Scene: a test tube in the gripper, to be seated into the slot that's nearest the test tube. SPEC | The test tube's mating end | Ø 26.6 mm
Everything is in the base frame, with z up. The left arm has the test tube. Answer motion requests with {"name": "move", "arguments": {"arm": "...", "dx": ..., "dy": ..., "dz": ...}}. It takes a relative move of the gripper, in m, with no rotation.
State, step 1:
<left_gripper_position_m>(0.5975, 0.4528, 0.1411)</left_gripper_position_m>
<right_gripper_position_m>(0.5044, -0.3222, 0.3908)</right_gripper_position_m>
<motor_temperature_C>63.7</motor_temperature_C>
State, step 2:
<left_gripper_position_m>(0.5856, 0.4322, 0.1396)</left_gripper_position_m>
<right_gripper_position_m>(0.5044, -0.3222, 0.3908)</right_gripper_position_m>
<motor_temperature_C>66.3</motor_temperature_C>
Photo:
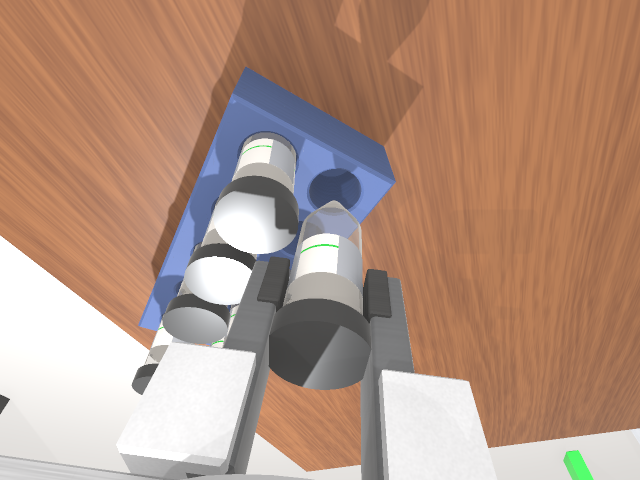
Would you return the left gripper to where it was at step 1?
{"name": "move", "arguments": {"arm": "left", "dx": 0.0119, "dy": 0.0206, "dz": 0.0015}}

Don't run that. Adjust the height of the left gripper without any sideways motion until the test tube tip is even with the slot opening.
{"name": "move", "arguments": {"arm": "left", "dx": 0.0000, "dy": 0.0000, "dz": -0.0127}}

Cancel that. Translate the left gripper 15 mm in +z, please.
{"name": "move", "arguments": {"arm": "left", "dx": 0.0000, "dy": 0.0000, "dz": 0.0150}}

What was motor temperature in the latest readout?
66.3 C
